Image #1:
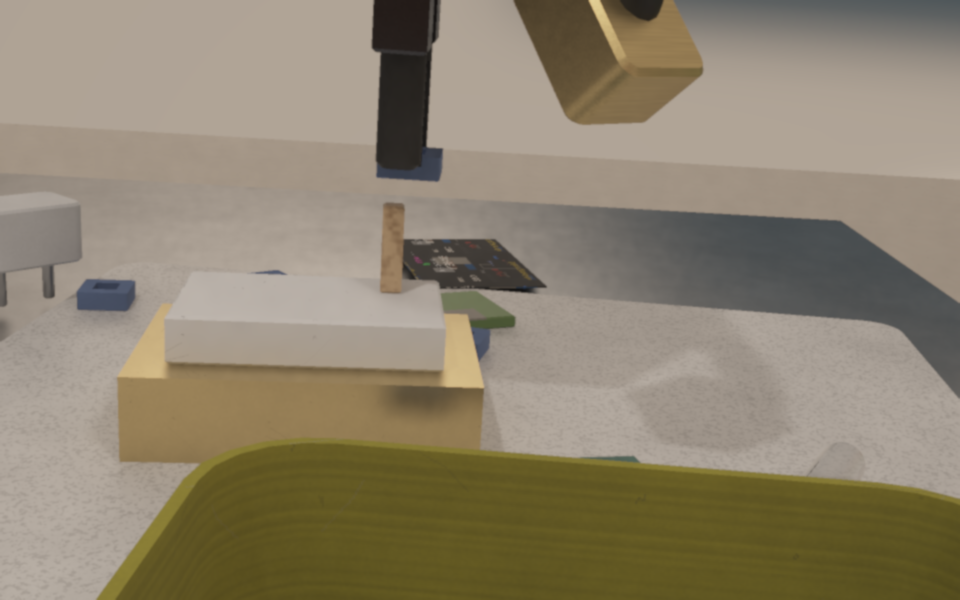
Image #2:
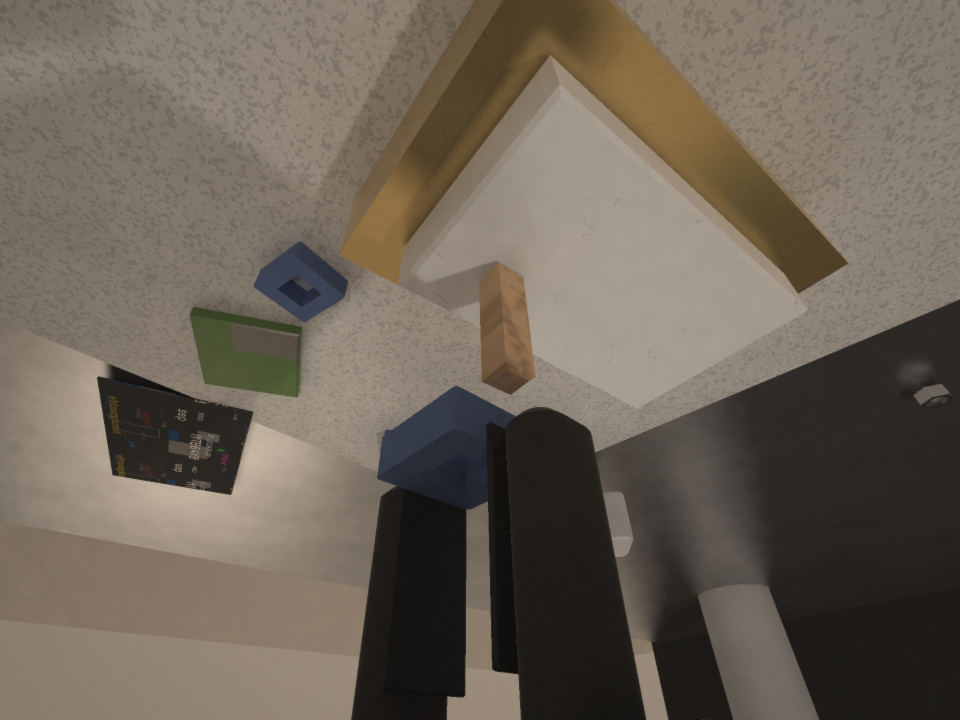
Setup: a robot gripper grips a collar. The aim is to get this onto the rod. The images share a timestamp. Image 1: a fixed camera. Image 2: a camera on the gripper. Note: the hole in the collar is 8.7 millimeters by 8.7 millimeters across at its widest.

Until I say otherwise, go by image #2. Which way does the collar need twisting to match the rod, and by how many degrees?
Counterclockwise, 5°
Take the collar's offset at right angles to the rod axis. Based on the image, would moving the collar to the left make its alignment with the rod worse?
Yes
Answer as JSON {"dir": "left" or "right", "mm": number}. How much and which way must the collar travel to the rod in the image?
{"dir": "right", "mm": 8}
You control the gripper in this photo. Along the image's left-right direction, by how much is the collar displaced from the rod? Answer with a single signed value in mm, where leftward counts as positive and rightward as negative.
+8 mm
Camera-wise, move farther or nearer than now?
Nearer
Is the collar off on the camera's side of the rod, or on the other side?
the other side
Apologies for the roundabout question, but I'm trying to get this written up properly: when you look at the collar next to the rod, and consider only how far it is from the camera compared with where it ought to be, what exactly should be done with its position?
Move it closer to the camera
